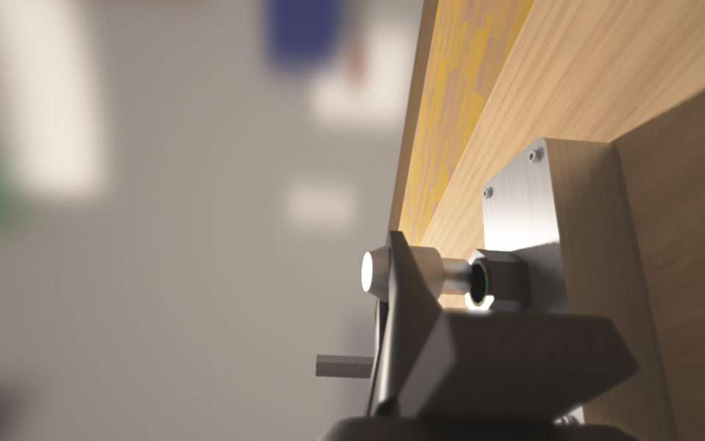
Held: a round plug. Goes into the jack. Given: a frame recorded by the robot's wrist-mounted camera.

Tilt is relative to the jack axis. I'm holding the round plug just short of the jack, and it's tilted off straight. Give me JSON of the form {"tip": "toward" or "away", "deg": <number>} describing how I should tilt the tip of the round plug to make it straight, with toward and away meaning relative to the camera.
{"tip": "toward", "deg": 8.0}
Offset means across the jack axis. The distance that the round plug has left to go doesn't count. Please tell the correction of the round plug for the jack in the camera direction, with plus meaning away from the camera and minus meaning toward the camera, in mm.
-6 mm
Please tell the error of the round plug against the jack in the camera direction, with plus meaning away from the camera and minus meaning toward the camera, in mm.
+6 mm
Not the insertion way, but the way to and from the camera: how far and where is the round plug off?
6 mm too far from the camera
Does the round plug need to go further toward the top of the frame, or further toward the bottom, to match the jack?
Further toward the bottom
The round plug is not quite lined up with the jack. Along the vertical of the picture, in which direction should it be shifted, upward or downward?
Downward
